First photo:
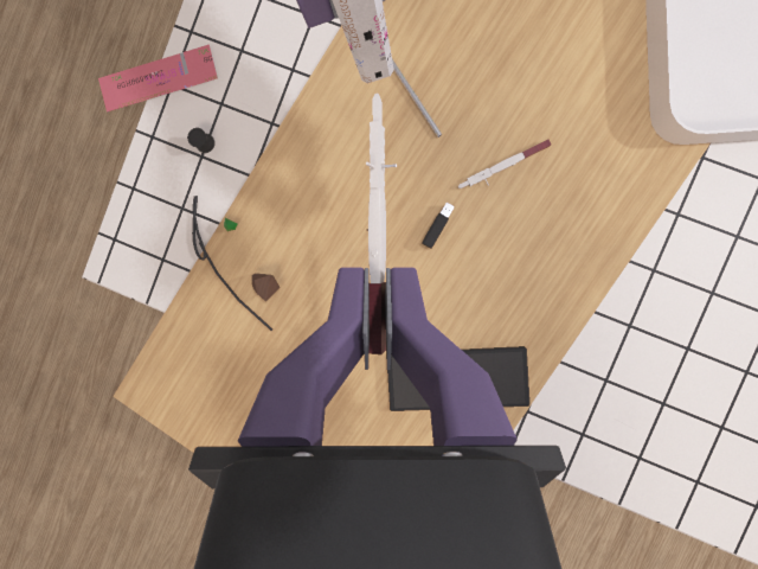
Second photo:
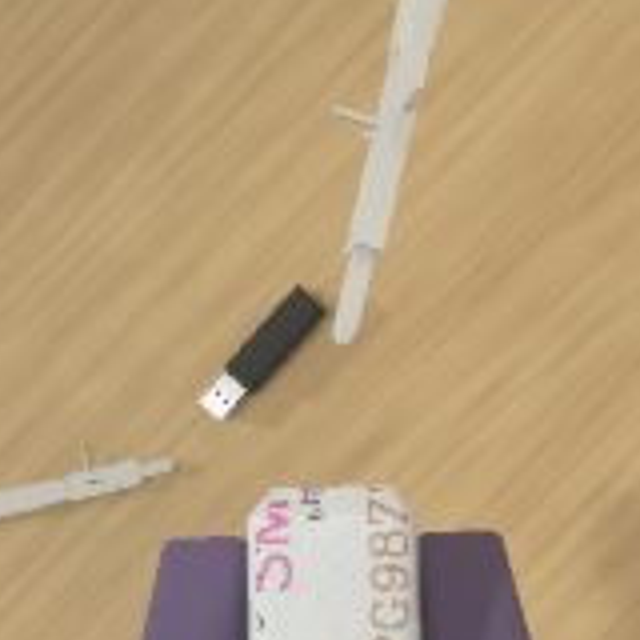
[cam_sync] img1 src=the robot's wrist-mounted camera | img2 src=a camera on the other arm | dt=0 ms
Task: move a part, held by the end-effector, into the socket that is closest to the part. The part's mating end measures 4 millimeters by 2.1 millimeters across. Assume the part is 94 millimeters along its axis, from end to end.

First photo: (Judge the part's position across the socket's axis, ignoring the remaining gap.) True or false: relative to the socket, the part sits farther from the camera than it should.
True
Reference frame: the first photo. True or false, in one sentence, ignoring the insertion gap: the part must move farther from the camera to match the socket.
False, it must not move farther from the camera.
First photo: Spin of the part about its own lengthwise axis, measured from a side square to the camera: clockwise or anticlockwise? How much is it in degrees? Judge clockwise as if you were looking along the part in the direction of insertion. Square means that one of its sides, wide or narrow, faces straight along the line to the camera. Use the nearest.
Hard to tell from this view: probably between 10 degrees clockwise and 29 degrees anticlockwise. I'd look again from closer, or from another side.
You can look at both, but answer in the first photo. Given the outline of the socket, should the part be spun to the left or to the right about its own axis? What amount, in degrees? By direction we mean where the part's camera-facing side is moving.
Hard to tell from this view: somewhere between 20 degrees left and 19 degrees right. I'd look again from closer, or from another side.
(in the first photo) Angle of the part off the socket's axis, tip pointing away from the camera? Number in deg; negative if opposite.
-1
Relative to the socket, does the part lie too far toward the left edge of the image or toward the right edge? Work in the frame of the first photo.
It lies too far toward the left edge.
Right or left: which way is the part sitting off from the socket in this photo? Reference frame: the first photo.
left
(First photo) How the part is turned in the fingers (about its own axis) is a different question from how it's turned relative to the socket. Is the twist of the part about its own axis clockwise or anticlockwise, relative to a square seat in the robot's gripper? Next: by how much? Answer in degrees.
Unclear from this view: somewhere between 2 degrees clockwise and 37 degrees anticlockwise. I'd look again from closer, or from another side.
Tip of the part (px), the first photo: (377, 94)
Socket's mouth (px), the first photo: (368, 35)
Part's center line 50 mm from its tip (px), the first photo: (377, 235)
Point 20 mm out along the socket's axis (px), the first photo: (382, 93)
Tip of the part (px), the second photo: (341, 344)
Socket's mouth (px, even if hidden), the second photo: (327, 503)
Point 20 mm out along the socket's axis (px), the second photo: (323, 323)
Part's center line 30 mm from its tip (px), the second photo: (402, 87)
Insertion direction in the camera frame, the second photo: [0.02, 1.00, 0.04]
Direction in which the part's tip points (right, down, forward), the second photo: [-0.23, 0.97, 0.02]
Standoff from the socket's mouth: 18.3 mm
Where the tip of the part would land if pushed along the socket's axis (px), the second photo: (345, 504)
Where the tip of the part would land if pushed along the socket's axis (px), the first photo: (364, 43)
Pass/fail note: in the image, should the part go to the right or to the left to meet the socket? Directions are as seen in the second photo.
To the left
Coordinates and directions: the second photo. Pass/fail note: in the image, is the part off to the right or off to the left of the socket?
Off to the right
